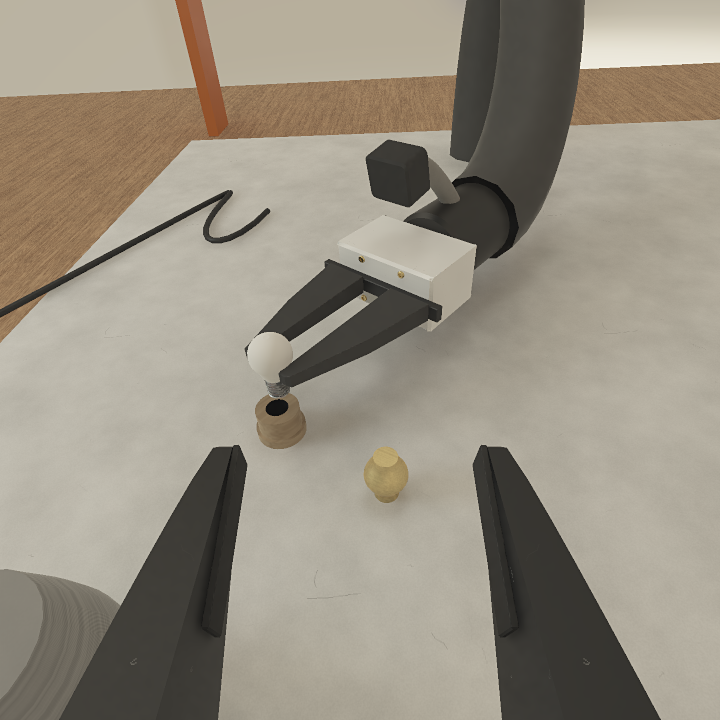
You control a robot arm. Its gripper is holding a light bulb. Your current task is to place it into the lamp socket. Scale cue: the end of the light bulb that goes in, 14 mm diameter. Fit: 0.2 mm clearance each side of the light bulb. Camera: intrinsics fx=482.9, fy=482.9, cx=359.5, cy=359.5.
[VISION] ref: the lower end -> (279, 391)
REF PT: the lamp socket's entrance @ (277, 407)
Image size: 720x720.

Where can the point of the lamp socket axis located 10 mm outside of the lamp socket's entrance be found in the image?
(274, 396)
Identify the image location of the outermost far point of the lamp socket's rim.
(275, 399)
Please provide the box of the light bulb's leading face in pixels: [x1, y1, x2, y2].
[268, 383, 290, 398]
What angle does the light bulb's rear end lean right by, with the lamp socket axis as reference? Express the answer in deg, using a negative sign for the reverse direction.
0
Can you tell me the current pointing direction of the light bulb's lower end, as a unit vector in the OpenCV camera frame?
[0.06, 0.74, 0.67]
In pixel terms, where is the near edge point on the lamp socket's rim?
(278, 415)
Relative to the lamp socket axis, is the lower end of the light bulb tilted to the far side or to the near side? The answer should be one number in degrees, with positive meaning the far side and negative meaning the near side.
0
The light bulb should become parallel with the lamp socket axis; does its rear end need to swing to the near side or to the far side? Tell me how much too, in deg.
0°
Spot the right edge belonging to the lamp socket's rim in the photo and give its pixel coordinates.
(288, 404)
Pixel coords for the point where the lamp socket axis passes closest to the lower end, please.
(273, 394)
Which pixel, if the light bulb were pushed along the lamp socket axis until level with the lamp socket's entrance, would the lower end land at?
(282, 404)
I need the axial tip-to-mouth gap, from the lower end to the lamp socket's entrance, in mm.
11.8 mm
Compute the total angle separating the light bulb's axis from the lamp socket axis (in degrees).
0°
